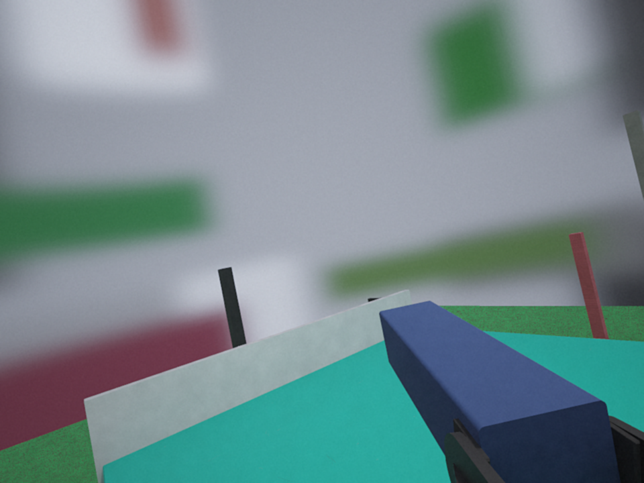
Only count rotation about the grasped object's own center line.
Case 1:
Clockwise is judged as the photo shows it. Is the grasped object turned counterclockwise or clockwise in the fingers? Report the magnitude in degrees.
counterclockwise, 6.4°
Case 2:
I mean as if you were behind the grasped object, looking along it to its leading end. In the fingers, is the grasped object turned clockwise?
no
